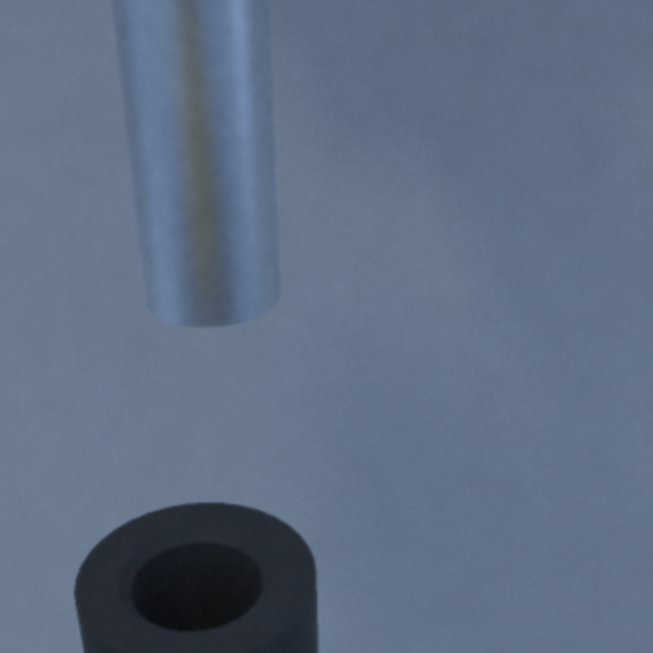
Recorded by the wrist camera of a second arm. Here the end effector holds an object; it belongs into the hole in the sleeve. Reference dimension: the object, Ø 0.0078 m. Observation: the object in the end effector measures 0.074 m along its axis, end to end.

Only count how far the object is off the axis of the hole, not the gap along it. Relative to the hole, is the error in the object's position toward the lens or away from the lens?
Away from the lens
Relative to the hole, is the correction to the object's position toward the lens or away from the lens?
Toward the lens
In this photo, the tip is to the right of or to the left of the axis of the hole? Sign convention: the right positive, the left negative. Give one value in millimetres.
2.4
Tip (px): (213, 295)
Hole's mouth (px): (196, 575)
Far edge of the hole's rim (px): (193, 534)
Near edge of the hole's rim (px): (199, 622)
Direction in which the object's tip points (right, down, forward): [0.02, 0.86, 0.52]
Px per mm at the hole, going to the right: 16.3
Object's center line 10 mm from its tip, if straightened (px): (200, 125)
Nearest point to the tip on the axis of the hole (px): (172, 334)
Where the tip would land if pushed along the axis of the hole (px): (230, 528)
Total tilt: 0 degrees
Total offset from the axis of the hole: 4.9 mm
